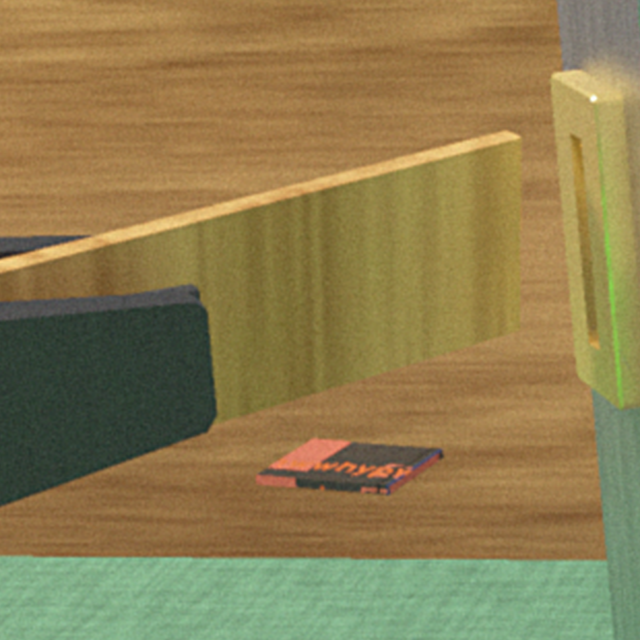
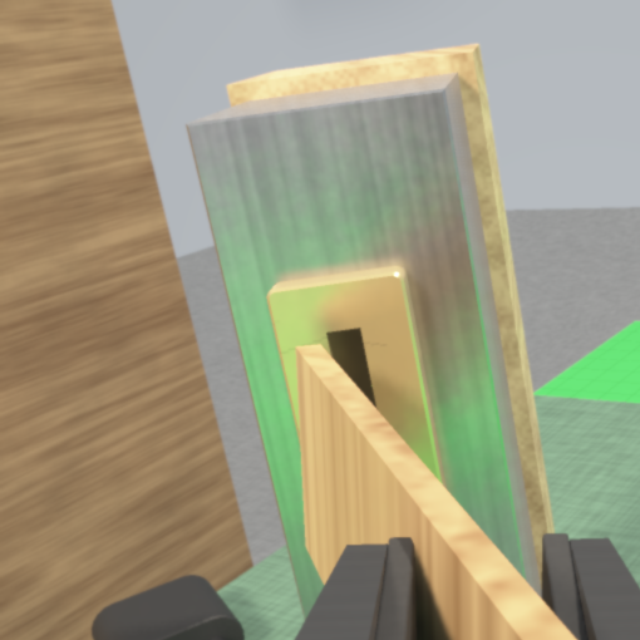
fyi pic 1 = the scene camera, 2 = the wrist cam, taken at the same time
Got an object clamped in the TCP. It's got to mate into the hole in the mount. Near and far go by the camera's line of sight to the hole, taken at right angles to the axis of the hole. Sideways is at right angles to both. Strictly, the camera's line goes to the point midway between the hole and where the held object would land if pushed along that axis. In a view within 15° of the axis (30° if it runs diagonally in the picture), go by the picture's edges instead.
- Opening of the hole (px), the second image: [363, 428]
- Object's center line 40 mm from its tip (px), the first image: [268, 301]
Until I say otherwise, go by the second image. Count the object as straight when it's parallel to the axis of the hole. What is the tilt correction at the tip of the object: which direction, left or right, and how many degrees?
Right, 18.1°
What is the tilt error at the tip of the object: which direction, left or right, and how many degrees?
Left, 18.1°
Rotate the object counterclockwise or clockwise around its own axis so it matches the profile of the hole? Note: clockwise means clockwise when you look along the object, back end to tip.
Counterclockwise
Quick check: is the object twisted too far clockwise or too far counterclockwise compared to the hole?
clockwise
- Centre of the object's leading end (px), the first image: [514, 231]
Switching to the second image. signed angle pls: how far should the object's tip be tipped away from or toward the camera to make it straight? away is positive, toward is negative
-11.3°
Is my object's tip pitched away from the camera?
Yes.
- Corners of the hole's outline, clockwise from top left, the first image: [569, 132], [581, 139], [599, 351], [588, 342]
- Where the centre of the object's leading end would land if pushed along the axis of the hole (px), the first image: [570, 222]
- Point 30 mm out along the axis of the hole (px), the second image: [328, 528]
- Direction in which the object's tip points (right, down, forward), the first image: [0.70, -0.29, 0.65]
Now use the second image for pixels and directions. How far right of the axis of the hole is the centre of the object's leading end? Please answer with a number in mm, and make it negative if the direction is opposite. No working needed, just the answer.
-5.5
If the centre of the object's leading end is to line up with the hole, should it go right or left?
Right
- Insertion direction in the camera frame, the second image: [-0.07, -0.29, 0.95]
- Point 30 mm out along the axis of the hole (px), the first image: [368, 277]
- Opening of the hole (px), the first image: [584, 242]
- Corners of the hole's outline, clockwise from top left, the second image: [326, 332], [360, 327], [399, 519], [366, 524]
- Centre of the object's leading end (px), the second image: [312, 446]
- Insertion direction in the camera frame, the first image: [0.91, -0.19, 0.36]
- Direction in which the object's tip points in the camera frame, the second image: [-0.42, -0.22, 0.88]
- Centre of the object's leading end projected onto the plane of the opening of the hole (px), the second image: [322, 424]
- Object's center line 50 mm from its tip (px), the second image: [418, 619]
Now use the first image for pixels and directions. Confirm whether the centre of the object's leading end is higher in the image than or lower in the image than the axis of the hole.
Higher
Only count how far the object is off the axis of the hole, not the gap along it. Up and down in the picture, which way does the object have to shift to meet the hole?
Down
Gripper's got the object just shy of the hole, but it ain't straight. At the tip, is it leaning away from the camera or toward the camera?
Away
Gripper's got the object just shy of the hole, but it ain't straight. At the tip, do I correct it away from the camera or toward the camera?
Toward
